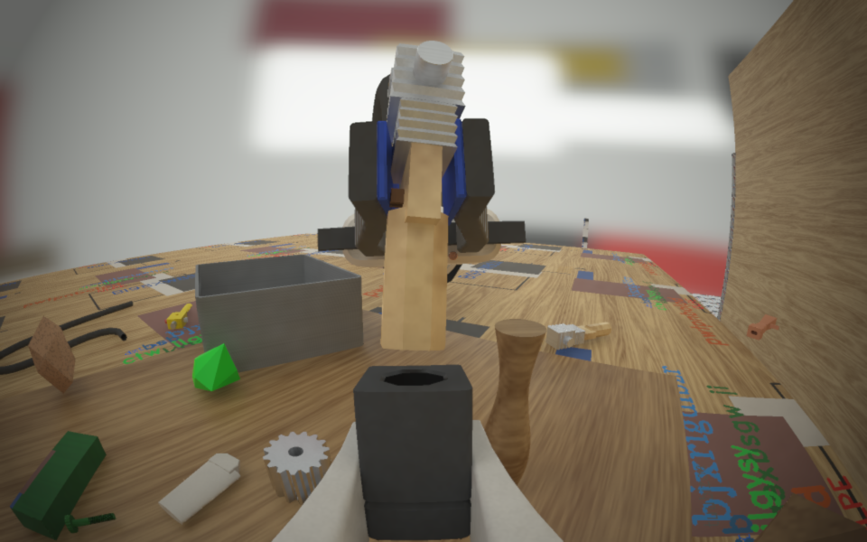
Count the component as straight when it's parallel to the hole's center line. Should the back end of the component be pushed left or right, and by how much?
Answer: Left, 3°

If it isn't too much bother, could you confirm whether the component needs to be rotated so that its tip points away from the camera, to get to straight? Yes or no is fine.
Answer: Yes

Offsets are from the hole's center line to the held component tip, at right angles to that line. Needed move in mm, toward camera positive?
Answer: -4.5 mm

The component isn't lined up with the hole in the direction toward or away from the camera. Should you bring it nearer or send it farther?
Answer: Farther
